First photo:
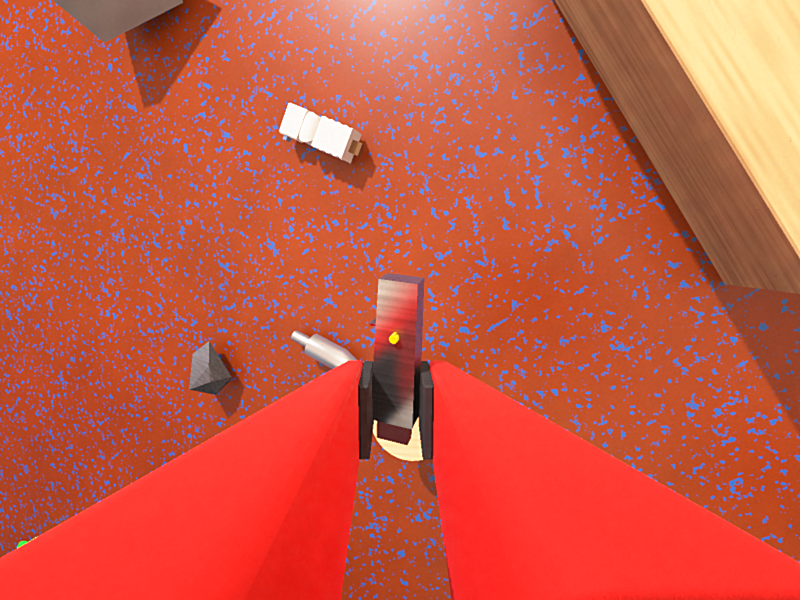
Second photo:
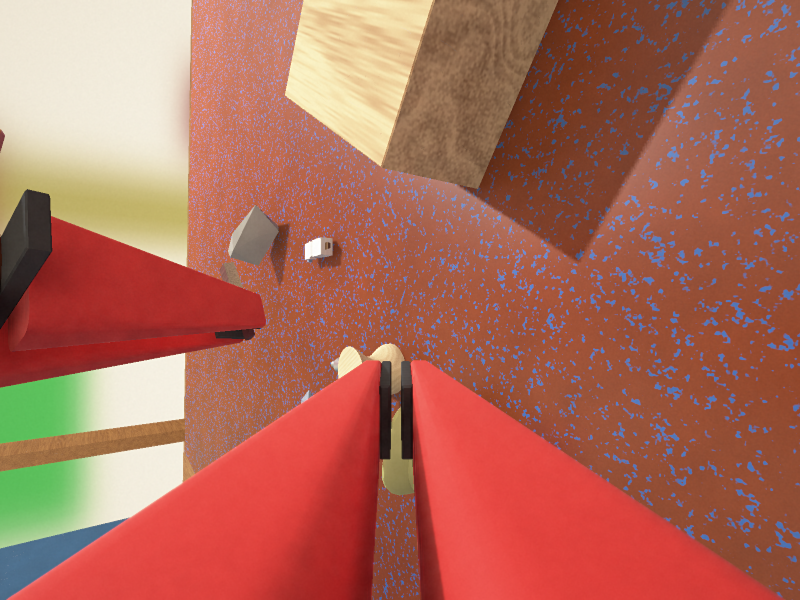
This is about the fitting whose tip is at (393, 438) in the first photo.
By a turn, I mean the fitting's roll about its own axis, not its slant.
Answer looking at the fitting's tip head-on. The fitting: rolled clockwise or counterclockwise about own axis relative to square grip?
Counterclockwise

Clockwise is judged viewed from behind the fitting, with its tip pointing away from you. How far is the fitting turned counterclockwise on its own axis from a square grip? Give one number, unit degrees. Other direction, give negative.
-18
